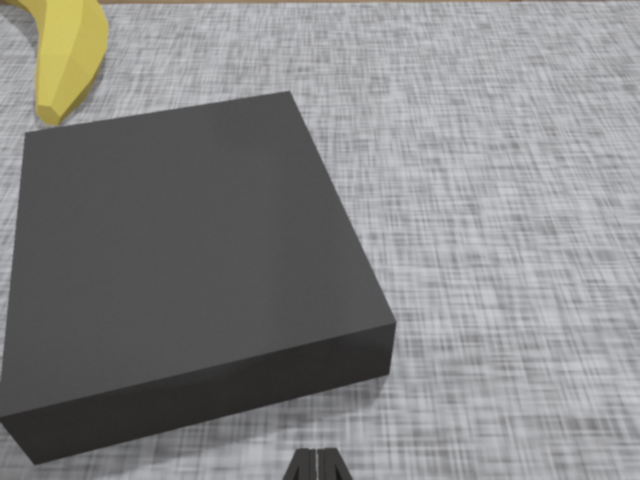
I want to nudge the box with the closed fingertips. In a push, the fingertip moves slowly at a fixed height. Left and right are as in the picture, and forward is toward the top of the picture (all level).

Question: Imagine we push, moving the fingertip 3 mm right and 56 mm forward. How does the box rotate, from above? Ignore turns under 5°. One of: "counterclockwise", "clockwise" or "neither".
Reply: counterclockwise

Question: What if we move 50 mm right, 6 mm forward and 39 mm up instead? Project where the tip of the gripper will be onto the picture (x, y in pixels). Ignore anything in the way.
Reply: [561, 346]
